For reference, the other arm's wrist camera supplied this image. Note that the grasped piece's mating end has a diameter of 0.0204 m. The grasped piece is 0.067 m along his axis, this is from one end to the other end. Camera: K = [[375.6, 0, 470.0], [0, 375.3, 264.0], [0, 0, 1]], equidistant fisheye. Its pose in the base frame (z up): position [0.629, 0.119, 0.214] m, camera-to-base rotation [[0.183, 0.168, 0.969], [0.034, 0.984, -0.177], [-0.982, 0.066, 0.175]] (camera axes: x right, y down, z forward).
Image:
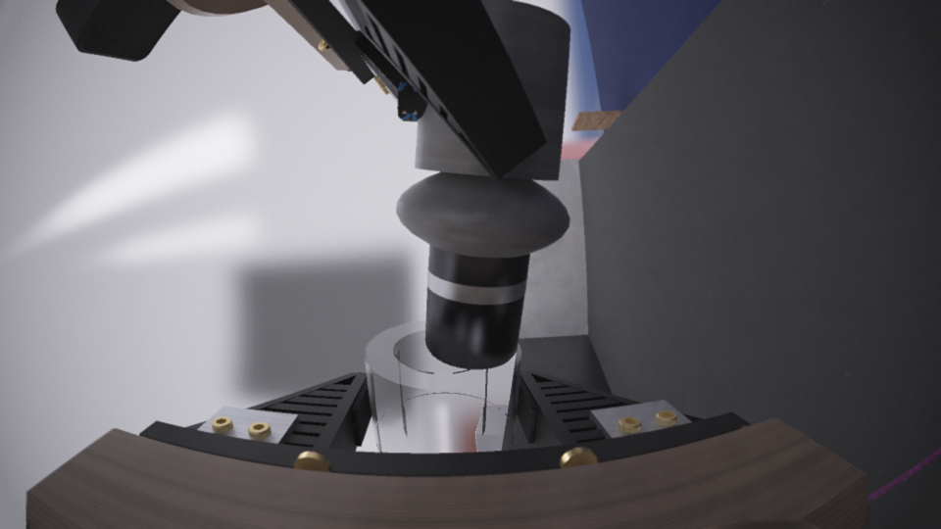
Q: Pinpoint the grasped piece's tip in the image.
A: (471, 346)
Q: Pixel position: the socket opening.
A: (442, 348)
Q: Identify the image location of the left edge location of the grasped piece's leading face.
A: (427, 343)
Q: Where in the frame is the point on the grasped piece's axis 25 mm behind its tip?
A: (481, 235)
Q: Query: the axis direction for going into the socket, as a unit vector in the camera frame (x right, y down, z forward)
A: [-0.01, 0.97, 0.23]
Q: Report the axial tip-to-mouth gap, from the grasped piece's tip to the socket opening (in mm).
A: 1.6
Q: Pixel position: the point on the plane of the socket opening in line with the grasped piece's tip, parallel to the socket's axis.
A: (471, 352)
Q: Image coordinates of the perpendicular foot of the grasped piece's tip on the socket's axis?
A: (442, 341)
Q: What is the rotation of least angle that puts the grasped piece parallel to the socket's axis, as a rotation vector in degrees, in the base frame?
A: [-4, 1, 3]
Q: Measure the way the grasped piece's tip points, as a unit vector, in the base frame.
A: [0.42, 0.89, 0.19]
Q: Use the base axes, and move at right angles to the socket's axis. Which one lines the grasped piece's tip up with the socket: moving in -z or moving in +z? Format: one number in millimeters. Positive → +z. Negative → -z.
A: 6.6
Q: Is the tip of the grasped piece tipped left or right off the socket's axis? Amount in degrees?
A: 4° left
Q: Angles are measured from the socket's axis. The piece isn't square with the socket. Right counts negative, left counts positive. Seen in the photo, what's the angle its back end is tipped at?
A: -4°
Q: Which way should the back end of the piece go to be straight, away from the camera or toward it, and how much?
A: Away from the camera, 3 degrees.
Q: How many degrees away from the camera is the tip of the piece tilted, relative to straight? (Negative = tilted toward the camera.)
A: 3°
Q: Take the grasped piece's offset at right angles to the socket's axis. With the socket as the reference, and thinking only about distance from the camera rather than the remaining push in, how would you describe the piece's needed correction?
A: Further from the camera
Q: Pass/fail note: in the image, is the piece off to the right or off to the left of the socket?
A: Off to the right
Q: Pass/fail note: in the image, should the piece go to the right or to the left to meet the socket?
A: To the left
